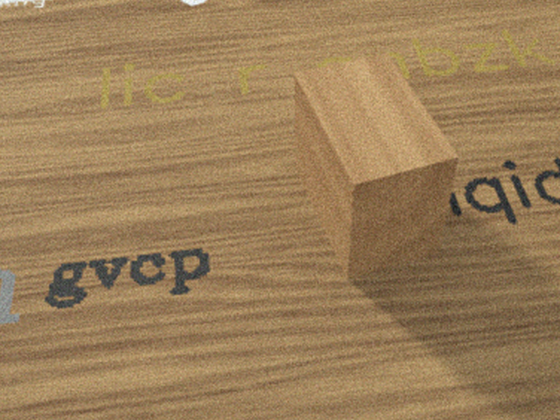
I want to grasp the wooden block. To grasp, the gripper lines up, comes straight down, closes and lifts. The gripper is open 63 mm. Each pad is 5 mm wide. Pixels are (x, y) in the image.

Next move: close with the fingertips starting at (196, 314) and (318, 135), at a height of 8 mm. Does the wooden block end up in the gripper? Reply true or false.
false
